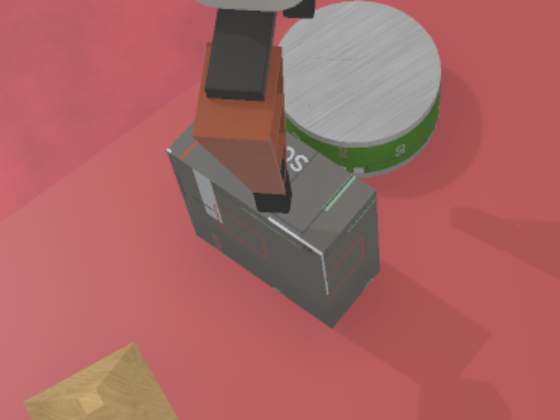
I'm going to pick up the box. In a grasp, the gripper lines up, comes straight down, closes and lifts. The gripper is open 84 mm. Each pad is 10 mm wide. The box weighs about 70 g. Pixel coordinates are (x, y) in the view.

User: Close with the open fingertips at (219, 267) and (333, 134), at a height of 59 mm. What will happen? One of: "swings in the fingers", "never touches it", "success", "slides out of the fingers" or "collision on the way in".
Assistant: success
